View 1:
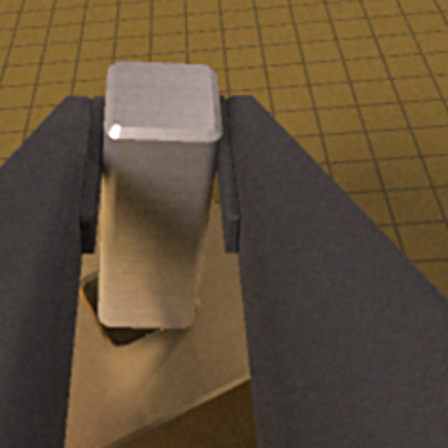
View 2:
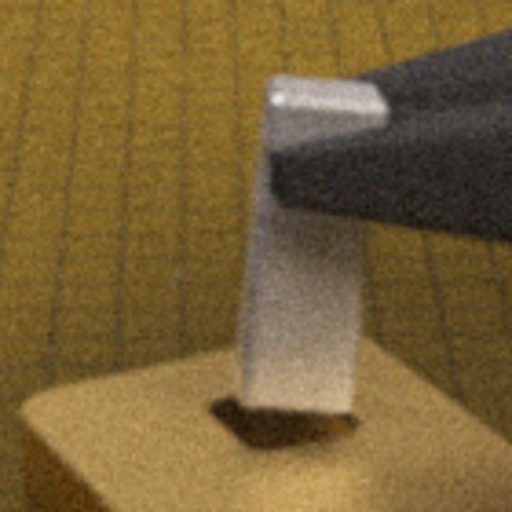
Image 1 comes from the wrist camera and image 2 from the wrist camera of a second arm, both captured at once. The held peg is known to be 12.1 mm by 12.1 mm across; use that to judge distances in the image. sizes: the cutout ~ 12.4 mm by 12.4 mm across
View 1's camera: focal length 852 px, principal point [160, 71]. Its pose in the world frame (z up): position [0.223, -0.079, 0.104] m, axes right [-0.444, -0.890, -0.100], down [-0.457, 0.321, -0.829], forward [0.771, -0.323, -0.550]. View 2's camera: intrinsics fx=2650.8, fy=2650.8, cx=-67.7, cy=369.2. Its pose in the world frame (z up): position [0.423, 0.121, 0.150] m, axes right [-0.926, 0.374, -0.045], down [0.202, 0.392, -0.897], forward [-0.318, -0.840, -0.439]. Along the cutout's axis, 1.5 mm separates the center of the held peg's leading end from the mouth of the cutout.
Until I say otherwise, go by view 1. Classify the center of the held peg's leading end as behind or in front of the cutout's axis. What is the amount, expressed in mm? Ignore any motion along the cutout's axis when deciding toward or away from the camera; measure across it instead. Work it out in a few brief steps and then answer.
View 1: bottom at [146, 290], cutout at [137, 294]
View 2: bottom at [289, 398], cutout at [282, 416]
Let g be the gap along the axis, d the offset away from view 1's camera, and s the offset to the right in view 1
s ≈ 1.1 mm
In view 1 it looks 0.2 mm out along the axis: 0.67 g + 0.74 d - 0.01 s = 0.2
In view 2 it looks 1.9 mm out along the axis: 0.89 g - 0.08 d + 0.45 s = 1.9
Solving: g = 1.5 mm, d = -1.1 mm
Answer: 1.1 mm in front
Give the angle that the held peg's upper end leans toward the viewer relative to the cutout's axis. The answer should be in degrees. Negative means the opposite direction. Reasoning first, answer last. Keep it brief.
If it were straight, the held peg would be seen about 43° from end-on
It's seen about 36° from end-on
Its upper end leans 43 - 36 = 7° toward the viewer, so its bottom points away from the viewer
Answer: +7
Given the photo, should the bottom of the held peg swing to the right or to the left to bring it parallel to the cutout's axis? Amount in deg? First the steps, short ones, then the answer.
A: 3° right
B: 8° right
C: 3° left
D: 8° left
Bottom at [146, 290]
30 mm back along its center line: [160, 121]
If it were straight, that would be at [116, 104]
The difference has a component of 40.1 px to the right
At about 9.12 px/mm, that's 40.1 / 9.12 = 4.4 mm
Its upper end leans asin(4.4 / 30) = 8° that way, so its bottom points to the left
Answer: B
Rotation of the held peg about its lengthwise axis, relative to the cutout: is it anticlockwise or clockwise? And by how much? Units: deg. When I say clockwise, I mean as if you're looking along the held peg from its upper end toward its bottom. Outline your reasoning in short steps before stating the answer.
Across its bottom, its midline runs from [106, 289] to [185, 292]
Matched to the cutout, that would run from [109, 304] to [181, 277]
So it's rolled about 26° clockwise
Answer: 26° clockwise
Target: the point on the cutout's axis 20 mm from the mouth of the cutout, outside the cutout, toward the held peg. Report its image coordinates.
[118, 178]
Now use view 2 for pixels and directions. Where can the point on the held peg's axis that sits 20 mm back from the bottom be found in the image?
[311, 219]
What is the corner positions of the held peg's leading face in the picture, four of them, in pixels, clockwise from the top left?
[239, 380], [334, 388], [341, 417], [243, 408]
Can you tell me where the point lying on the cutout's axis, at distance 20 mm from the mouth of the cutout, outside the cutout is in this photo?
[284, 245]
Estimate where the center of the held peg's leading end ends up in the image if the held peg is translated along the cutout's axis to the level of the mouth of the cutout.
[289, 410]
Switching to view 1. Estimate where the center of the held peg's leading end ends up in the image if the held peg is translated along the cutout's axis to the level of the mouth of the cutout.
[147, 298]
